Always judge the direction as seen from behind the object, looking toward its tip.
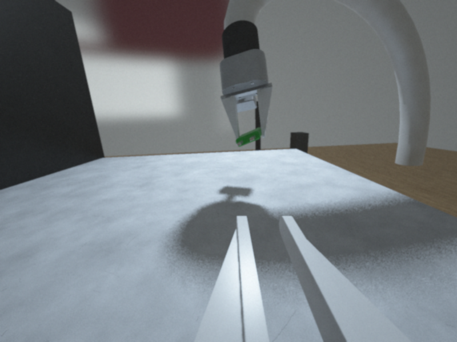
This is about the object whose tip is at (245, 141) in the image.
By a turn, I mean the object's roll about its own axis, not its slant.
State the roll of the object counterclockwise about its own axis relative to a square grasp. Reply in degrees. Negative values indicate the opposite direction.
-13
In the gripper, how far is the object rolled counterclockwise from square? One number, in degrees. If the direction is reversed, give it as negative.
-13
